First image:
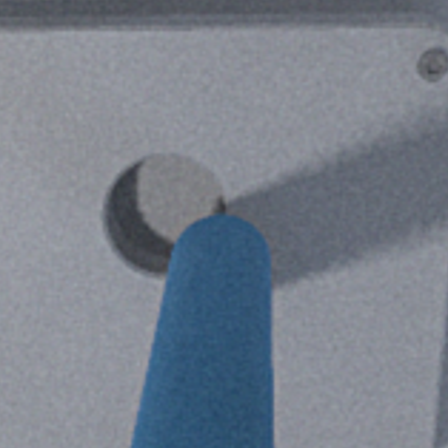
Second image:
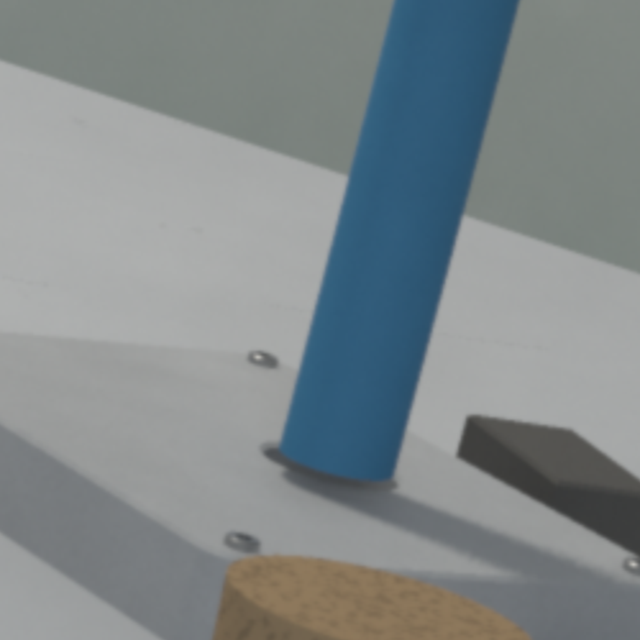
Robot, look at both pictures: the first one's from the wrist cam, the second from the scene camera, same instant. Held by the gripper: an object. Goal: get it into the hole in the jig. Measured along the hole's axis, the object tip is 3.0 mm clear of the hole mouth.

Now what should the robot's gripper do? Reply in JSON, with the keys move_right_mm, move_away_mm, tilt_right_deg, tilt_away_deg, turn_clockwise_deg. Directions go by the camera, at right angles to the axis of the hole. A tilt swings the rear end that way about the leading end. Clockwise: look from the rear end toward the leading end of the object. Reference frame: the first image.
{"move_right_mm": -9.2, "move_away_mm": -4.9, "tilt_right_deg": 0, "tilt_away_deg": 0, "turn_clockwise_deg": 0}
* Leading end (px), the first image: (220, 263)
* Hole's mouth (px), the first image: (165, 217)
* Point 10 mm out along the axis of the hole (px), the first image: (161, 234)
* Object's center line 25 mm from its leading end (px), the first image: (215, 317)
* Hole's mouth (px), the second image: (331, 465)
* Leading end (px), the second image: (336, 461)
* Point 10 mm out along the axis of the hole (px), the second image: (351, 391)
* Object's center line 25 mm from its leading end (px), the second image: (385, 273)
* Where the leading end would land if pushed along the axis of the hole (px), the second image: (330, 483)
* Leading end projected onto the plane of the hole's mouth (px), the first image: (221, 258)
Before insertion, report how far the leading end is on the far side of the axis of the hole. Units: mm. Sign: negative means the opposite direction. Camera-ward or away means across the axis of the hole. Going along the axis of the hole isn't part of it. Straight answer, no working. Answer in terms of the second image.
-10.4
